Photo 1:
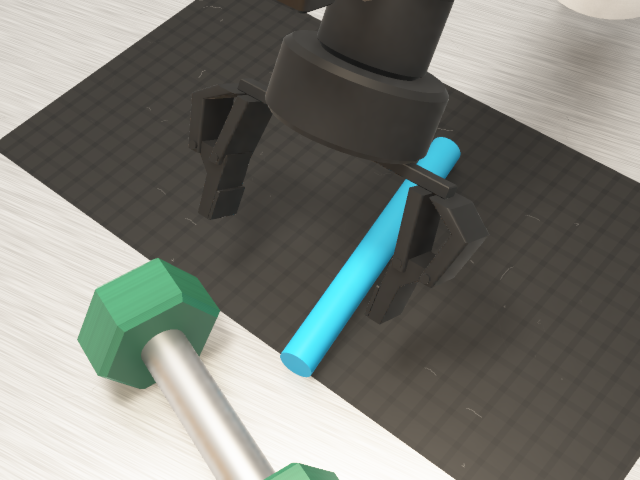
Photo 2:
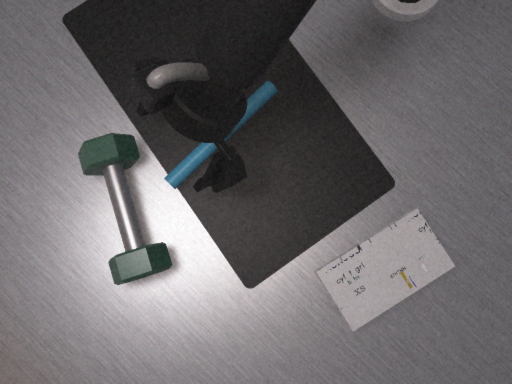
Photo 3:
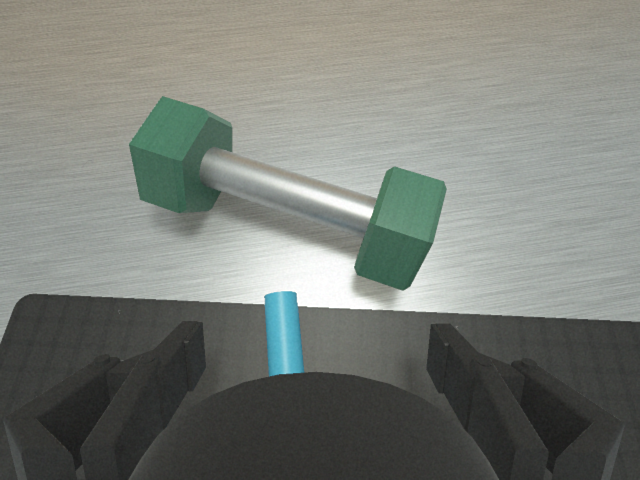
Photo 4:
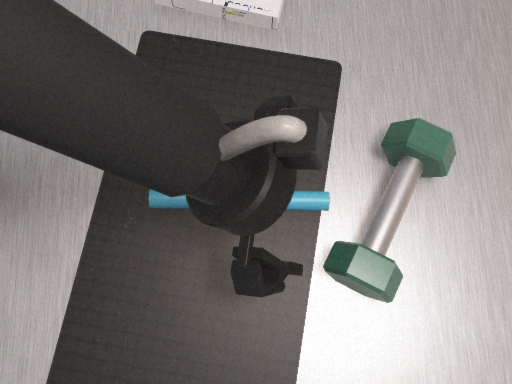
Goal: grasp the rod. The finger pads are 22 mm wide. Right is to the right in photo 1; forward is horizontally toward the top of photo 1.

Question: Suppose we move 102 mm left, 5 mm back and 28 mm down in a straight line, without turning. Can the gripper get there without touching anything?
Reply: No
